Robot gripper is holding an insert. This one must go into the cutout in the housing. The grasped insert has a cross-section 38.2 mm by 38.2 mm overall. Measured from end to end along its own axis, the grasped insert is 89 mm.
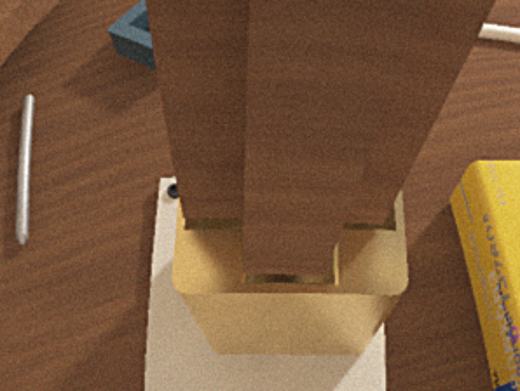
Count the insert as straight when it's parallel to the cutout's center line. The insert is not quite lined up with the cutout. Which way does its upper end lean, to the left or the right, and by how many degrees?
To the right, 5°
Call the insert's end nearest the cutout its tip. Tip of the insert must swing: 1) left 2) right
2
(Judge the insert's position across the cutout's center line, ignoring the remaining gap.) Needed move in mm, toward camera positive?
-0.8 mm
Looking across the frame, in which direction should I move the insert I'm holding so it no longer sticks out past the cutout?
To the right.
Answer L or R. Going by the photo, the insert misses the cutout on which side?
L
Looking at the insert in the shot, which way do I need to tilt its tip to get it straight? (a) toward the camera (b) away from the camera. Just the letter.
b
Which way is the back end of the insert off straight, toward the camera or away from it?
Away from the camera, by 3°.
